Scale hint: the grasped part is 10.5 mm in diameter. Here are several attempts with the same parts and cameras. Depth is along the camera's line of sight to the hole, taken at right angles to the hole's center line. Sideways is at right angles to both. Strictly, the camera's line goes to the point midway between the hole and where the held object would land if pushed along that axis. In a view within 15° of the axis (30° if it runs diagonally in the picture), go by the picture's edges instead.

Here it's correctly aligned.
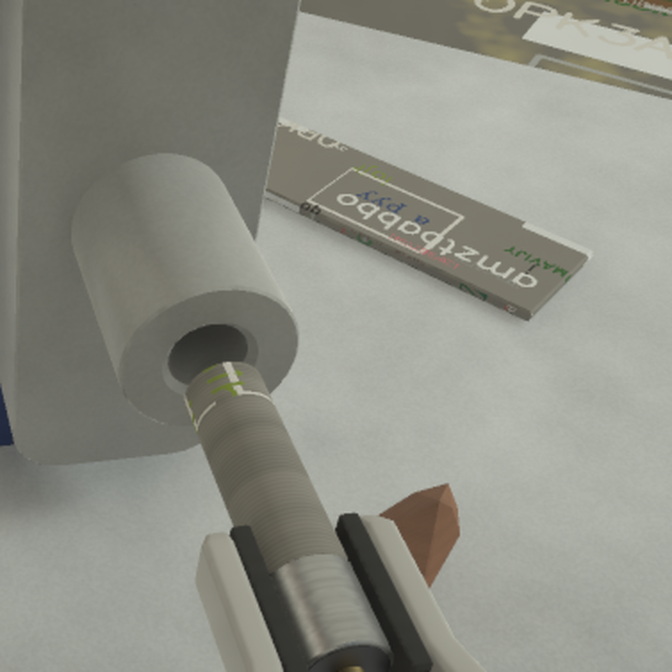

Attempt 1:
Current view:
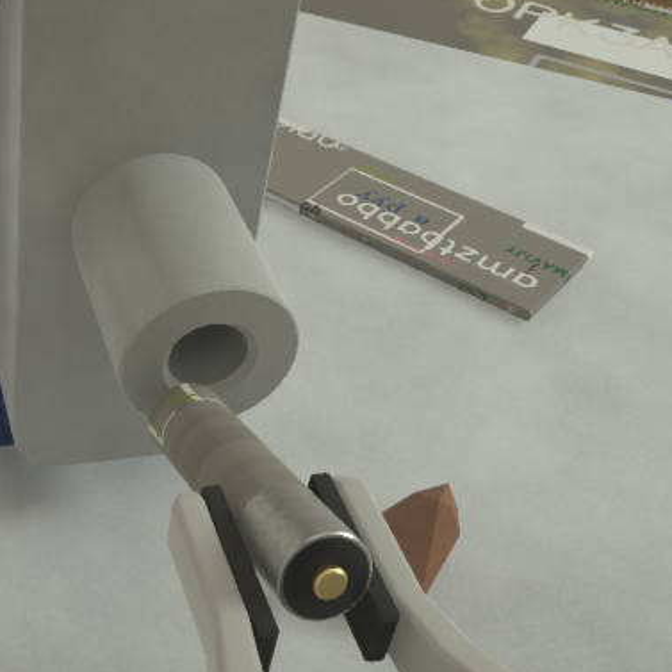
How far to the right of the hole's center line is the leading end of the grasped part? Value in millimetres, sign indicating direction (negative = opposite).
-6.1
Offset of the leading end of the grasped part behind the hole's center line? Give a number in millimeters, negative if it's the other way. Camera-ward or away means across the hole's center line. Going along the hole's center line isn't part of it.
5.4
